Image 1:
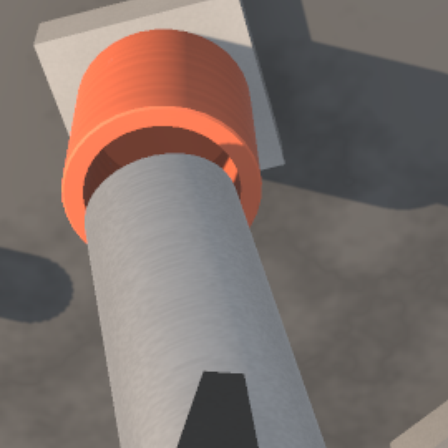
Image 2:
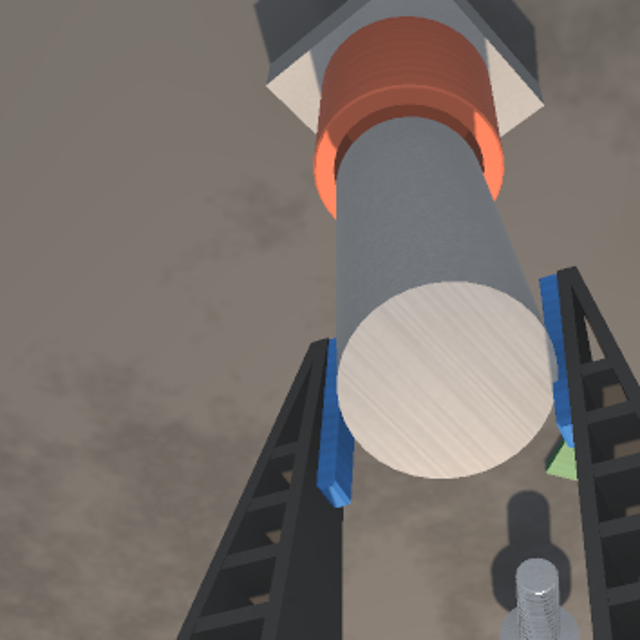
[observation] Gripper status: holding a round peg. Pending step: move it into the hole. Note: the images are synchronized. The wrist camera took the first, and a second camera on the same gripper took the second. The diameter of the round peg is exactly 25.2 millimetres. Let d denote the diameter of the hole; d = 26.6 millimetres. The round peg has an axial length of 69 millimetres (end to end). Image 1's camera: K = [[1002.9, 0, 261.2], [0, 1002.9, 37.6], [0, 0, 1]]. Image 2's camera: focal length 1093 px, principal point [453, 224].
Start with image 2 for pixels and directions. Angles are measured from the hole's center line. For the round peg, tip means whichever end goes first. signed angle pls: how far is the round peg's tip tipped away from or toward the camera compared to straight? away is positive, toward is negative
+13°
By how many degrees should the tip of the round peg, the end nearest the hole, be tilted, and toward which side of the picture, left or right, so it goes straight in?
3° to the right
